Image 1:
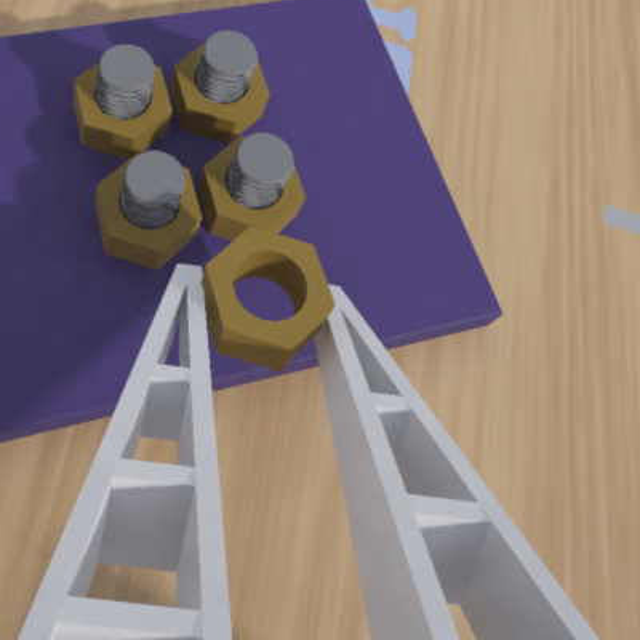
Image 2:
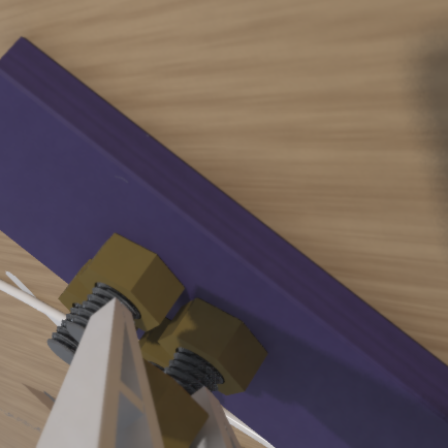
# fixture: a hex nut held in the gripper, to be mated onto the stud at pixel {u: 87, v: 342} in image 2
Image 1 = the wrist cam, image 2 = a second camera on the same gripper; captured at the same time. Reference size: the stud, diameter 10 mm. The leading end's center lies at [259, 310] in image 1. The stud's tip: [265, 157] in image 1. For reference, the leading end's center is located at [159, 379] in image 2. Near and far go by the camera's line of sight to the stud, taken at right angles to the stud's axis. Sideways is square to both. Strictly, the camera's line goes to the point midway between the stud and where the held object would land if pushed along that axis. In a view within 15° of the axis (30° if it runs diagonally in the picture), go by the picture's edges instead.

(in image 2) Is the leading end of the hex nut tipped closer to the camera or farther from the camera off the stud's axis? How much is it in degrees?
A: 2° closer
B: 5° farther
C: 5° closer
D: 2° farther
C
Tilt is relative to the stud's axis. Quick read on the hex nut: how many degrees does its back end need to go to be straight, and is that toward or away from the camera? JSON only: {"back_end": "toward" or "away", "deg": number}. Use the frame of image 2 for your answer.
{"back_end": "toward", "deg": 5}
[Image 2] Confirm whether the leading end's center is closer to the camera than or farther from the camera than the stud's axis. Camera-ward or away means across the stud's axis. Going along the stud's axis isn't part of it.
Closer
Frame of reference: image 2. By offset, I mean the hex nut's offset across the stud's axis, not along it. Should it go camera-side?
No.
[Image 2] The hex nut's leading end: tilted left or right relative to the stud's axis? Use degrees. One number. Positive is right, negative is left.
1
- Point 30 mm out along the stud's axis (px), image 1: [309, 56]
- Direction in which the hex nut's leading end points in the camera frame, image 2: [0.61, -0.73, 0.32]
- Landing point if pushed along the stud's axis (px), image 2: [172, 359]
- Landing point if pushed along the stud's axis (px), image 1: [254, 318]
